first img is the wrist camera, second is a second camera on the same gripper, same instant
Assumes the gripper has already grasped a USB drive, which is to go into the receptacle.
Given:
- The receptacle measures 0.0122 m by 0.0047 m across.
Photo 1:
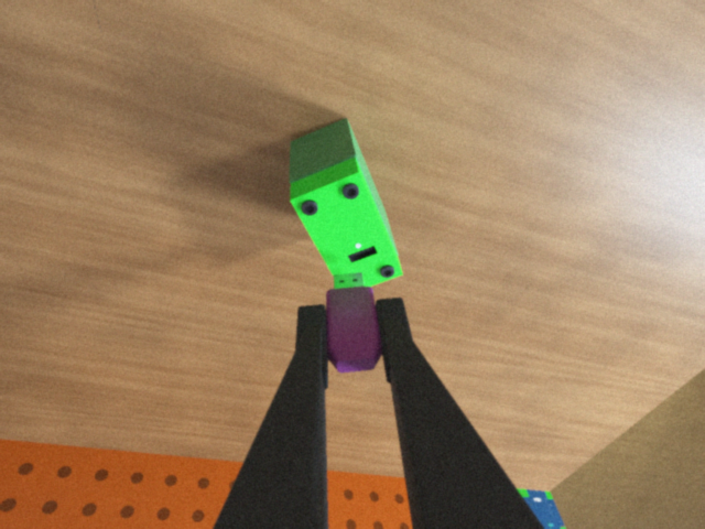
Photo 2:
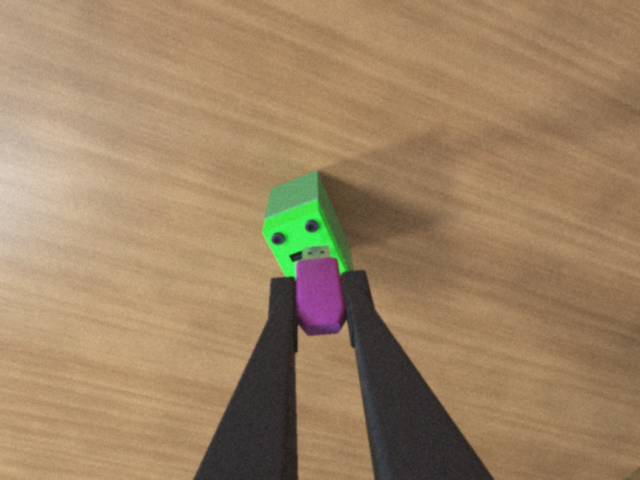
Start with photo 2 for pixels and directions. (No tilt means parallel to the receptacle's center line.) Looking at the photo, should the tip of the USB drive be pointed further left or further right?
It should be pointed further right.

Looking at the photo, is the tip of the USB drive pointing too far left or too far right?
It's pointing too far left.

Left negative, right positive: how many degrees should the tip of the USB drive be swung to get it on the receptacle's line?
2°

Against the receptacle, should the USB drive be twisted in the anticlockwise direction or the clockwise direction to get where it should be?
anticlockwise

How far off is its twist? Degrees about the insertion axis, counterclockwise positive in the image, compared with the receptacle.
-18

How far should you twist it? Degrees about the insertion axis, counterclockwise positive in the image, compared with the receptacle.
+18

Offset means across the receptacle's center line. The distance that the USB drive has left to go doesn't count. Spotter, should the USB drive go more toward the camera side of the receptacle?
No

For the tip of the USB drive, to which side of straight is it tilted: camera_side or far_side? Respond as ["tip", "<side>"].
["tip", "camera_side"]

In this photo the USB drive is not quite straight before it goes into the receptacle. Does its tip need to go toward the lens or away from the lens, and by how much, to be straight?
Away from the lens, 5°

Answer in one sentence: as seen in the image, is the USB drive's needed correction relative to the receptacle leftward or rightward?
Its needed correction is leftward.
